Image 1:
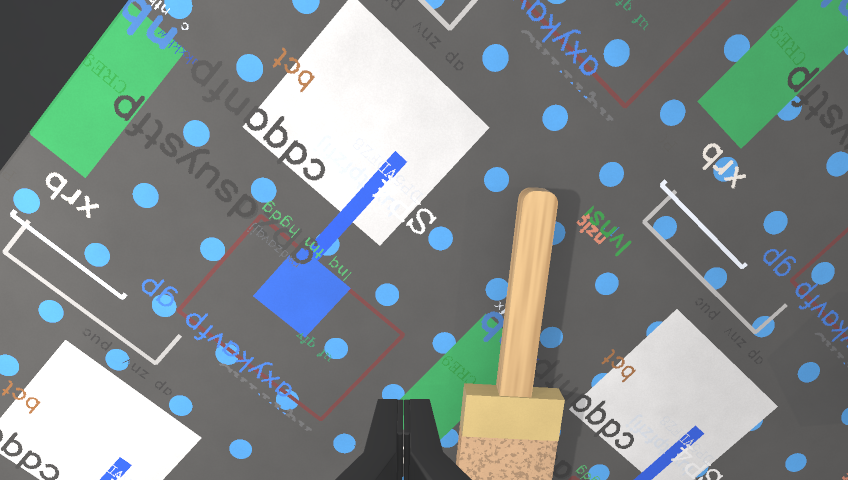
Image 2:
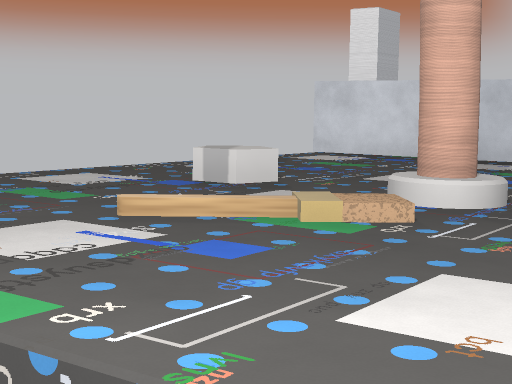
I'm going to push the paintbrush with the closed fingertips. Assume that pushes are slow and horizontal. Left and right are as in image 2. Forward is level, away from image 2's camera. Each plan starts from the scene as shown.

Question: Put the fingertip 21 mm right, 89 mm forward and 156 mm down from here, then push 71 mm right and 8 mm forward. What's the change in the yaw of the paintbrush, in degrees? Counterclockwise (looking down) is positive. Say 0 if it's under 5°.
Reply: -10

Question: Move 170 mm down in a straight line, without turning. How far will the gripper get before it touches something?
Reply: About 163 mm

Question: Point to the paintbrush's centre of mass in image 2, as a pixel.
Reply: (296, 206)

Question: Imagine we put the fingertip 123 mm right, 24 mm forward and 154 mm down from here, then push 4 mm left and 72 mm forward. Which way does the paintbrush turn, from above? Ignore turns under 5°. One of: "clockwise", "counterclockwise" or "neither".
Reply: counterclockwise

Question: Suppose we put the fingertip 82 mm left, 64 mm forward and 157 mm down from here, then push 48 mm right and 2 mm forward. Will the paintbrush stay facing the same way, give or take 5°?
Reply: Yes

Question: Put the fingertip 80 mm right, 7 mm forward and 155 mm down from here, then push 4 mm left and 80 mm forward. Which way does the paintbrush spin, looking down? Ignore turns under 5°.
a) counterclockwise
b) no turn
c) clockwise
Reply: a

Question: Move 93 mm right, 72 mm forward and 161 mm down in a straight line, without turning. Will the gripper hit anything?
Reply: Yes

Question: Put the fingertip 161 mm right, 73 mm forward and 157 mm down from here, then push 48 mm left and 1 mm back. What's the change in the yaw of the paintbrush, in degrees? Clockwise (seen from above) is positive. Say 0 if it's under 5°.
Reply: 0

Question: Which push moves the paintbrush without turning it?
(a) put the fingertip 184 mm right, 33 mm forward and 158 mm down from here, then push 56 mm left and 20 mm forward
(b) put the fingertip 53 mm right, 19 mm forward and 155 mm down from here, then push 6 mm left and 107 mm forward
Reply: (a)

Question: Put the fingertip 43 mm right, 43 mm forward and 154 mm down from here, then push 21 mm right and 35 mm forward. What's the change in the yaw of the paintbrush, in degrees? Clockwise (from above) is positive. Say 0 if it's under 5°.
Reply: 15

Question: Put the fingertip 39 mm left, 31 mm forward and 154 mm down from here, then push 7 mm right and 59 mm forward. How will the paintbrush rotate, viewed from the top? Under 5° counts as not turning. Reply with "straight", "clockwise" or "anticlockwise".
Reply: clockwise

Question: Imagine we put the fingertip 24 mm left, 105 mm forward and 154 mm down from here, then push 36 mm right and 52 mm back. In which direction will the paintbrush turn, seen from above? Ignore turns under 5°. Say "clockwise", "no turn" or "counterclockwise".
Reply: counterclockwise

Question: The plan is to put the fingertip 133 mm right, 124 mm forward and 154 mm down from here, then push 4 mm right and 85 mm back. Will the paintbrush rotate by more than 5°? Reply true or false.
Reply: true

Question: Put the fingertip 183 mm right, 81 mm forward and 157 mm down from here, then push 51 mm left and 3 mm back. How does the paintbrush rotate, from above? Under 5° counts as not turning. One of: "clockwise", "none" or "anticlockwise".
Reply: none

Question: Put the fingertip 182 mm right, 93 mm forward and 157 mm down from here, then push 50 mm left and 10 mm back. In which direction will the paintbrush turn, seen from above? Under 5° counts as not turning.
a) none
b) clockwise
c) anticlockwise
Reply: a
